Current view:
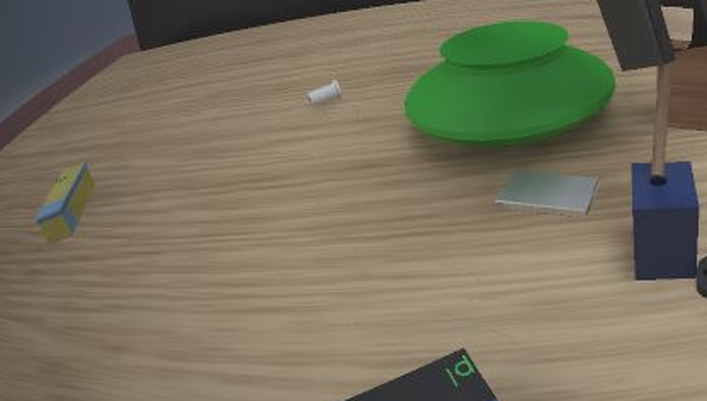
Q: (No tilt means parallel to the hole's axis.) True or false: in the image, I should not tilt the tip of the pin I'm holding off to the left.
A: True

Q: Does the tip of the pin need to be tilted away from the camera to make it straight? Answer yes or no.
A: yes

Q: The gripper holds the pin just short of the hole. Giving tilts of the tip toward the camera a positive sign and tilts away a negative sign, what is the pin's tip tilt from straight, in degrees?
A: +29°

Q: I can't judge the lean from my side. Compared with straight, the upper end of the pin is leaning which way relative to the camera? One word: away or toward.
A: away
